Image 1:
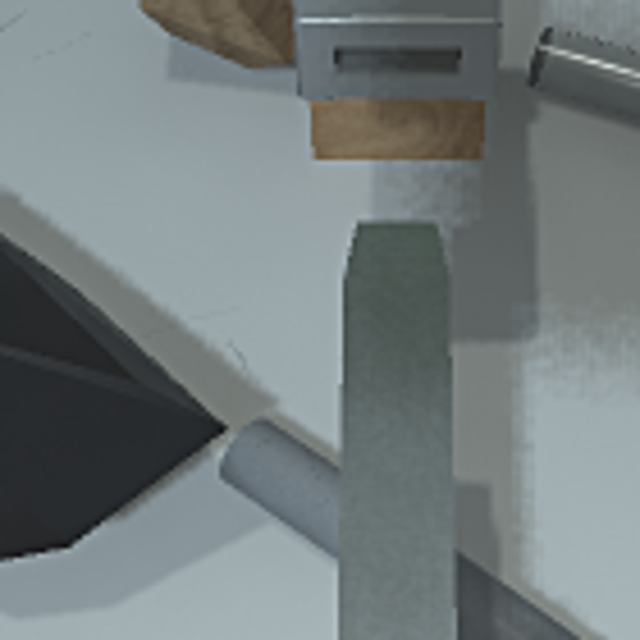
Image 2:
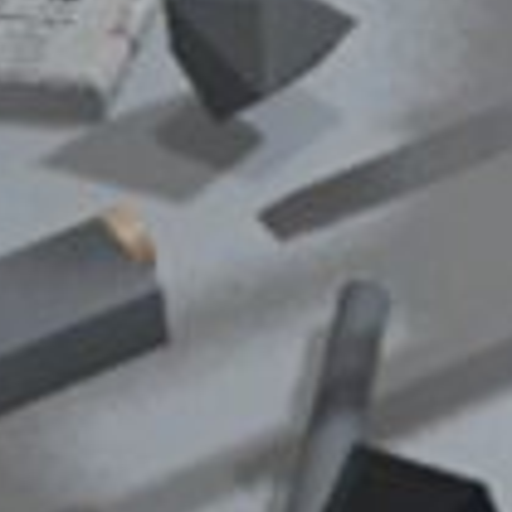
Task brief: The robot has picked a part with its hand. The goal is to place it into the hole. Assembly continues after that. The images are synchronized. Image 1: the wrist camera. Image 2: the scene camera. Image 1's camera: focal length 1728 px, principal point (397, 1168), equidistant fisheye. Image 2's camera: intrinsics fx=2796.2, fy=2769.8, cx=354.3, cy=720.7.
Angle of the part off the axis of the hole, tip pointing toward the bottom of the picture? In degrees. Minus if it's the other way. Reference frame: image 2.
0
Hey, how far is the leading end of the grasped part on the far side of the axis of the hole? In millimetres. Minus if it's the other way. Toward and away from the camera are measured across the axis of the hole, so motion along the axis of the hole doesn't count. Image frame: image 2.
0
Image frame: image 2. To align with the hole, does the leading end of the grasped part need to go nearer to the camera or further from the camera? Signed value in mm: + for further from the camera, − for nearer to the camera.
0
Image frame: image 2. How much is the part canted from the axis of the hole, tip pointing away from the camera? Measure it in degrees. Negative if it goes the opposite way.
0
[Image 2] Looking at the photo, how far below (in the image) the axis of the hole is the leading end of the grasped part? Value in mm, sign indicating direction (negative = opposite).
+1
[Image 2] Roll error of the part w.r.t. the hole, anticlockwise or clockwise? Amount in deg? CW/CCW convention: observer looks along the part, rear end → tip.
0 degrees
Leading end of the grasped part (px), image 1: (396, 223)
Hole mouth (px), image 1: (397, 61)
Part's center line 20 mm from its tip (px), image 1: (396, 374)
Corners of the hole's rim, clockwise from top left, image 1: (334, 47), (461, 47), (459, 75), (335, 75)
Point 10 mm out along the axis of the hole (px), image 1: (397, 121)
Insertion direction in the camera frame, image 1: [0.00, -0.98, 0.19]
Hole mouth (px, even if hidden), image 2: (135, 279)
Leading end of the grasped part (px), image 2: (267, 227)
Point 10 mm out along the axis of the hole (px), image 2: (189, 256)
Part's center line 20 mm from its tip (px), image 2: (371, 183)
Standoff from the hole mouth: 25 mm
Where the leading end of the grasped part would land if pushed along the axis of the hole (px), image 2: (136, 283)
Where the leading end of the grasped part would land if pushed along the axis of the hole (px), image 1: (396, 66)
